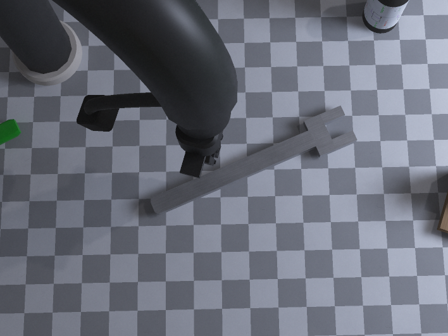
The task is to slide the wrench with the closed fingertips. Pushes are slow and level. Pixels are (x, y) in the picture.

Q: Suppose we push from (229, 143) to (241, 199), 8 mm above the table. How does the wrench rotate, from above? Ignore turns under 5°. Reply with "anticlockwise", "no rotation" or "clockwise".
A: anticlockwise
